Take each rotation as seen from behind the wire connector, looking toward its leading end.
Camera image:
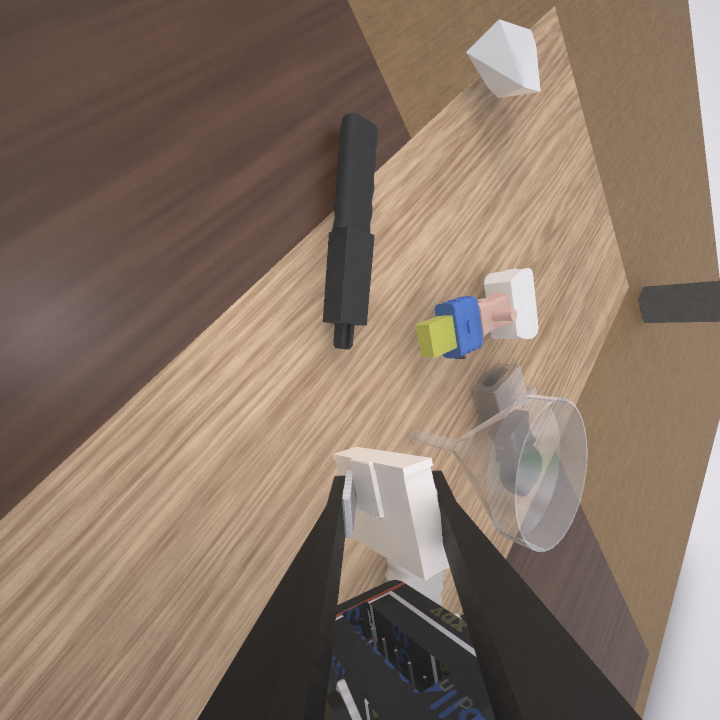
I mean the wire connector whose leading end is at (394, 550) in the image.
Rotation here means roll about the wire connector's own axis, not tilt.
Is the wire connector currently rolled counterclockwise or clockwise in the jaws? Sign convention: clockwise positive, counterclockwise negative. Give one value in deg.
-31.5
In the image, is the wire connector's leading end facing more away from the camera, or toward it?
away
